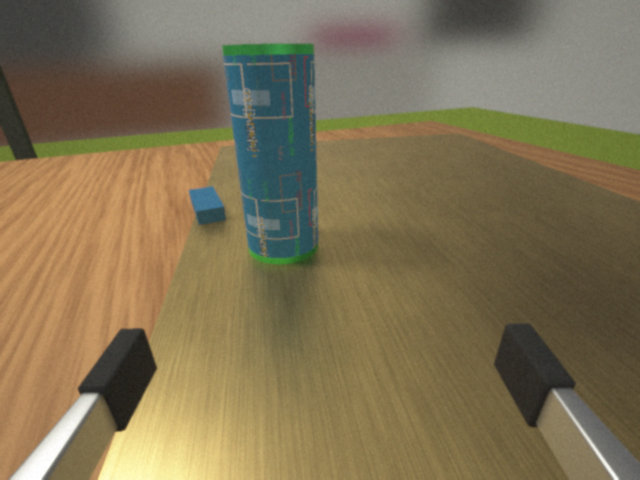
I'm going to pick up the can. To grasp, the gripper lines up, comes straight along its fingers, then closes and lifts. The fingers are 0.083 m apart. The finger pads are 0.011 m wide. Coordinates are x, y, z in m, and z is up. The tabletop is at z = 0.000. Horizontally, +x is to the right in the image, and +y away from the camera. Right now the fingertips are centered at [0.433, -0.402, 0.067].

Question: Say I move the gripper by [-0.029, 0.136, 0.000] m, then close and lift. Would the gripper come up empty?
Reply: Yes.

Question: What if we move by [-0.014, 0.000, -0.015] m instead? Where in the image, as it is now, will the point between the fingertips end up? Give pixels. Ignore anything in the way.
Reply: [272, 389]

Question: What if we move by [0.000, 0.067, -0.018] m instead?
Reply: [323, 261]
